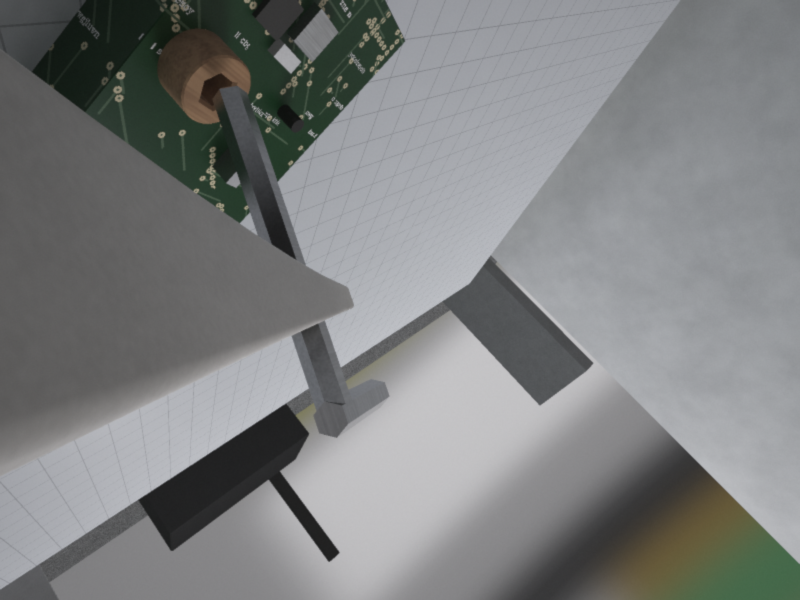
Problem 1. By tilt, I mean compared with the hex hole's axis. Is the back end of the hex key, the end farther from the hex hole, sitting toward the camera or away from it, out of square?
Away from it
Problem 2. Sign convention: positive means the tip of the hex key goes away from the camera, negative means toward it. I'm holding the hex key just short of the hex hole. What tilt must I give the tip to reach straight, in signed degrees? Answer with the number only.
8
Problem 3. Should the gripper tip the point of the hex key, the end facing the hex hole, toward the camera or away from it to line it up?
Away from it
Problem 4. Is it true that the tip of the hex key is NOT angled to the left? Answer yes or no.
yes
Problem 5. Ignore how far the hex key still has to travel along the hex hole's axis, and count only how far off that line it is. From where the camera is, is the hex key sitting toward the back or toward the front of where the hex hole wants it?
front
